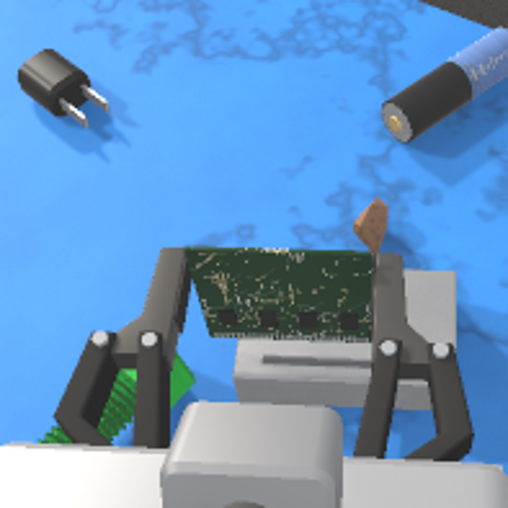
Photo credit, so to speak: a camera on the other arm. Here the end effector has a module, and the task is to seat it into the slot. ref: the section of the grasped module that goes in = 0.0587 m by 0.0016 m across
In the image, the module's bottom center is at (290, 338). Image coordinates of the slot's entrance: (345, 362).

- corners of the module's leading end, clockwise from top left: (213, 334), (369, 339), (369, 343), (212, 337)
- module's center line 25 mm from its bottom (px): (285, 299)
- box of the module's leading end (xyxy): [212, 334, 369, 343]
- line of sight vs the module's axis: 31.8°
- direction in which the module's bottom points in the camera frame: [0.05, 0.51, 0.86]
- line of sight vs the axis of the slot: 29.9°
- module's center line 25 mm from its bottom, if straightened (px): (284, 299)
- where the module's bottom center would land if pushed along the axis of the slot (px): (292, 349)
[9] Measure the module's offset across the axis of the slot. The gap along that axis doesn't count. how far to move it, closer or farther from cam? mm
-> closer, 8 mm
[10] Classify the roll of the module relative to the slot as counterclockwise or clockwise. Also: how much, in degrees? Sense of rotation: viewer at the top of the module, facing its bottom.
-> 0.0°
